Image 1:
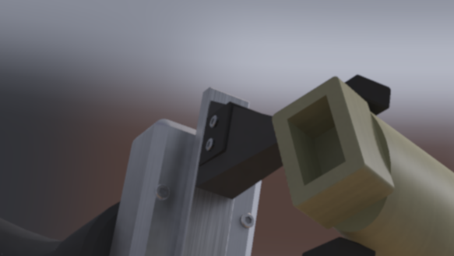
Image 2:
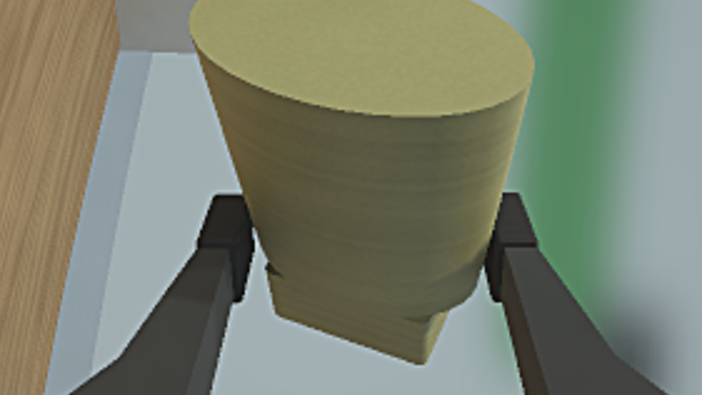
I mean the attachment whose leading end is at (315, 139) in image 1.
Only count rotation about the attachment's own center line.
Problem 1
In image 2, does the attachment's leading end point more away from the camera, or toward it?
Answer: away
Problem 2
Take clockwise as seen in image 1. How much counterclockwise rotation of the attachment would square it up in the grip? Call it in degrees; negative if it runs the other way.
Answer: -23
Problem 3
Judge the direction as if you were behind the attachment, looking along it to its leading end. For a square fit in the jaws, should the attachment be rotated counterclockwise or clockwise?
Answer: counterclockwise
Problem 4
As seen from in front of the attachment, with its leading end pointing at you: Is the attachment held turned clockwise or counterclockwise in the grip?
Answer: counterclockwise
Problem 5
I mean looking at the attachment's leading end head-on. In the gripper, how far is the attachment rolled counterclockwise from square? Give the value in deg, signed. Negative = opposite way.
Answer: 23
